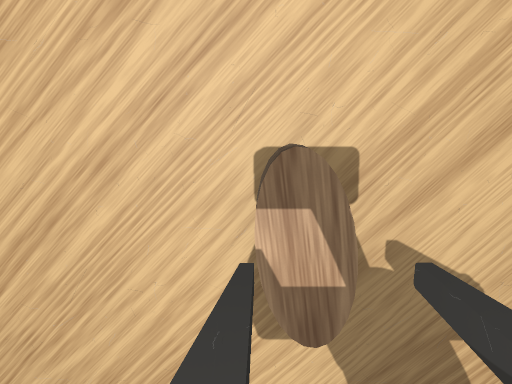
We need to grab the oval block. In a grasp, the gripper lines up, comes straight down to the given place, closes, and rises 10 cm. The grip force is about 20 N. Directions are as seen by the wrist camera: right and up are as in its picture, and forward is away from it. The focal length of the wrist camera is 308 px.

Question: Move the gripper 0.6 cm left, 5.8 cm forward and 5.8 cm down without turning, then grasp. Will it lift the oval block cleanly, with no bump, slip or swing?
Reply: No

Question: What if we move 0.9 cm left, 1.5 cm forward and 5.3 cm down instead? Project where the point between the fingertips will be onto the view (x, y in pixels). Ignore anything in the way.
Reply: (308, 371)

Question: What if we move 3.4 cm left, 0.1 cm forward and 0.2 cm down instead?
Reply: (258, 277)

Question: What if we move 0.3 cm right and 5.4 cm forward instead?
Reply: (316, 250)
